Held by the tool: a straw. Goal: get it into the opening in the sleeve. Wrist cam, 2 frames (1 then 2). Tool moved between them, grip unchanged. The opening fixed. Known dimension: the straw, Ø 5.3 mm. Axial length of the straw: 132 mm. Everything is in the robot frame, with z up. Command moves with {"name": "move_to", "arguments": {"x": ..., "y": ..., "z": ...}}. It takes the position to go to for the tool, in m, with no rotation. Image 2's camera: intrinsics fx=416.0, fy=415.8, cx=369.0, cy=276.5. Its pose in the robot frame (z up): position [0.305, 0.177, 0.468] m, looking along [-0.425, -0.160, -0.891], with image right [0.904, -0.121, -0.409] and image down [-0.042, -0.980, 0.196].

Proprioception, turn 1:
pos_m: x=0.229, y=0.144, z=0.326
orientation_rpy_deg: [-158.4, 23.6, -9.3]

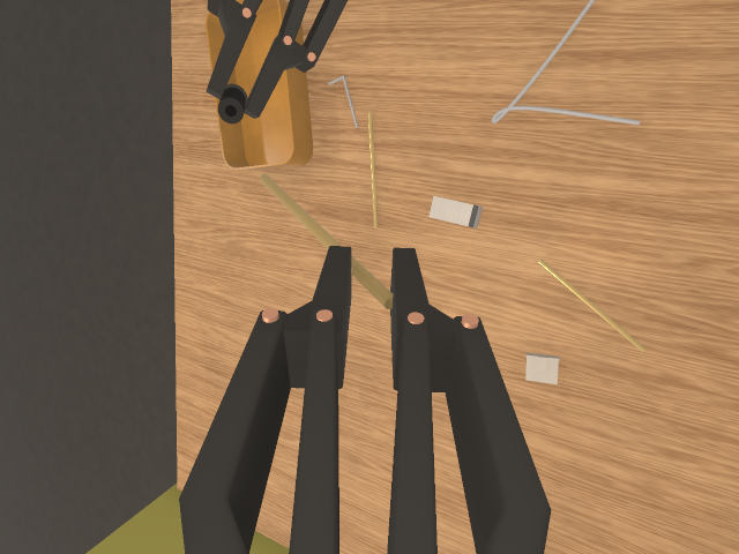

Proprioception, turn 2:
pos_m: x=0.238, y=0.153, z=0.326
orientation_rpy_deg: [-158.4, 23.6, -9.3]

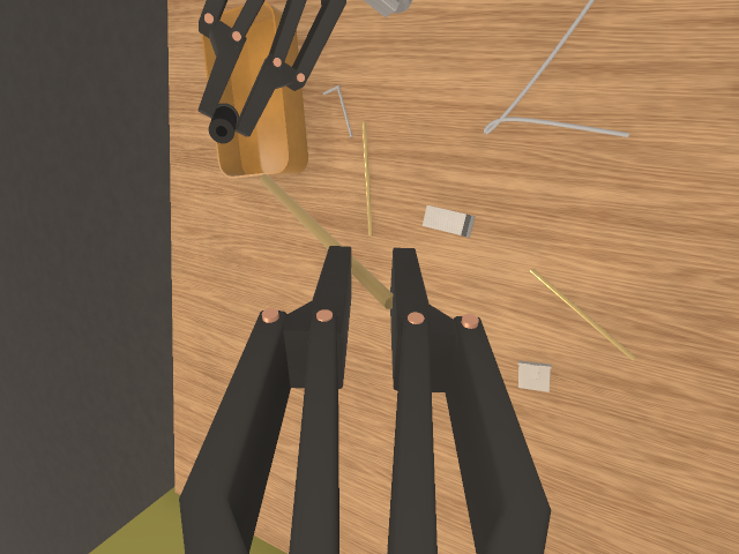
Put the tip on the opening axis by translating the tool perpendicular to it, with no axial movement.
{"name": "move_to", "arguments": {"x": 0.228, "y": 0.174, "z": 0.346}}
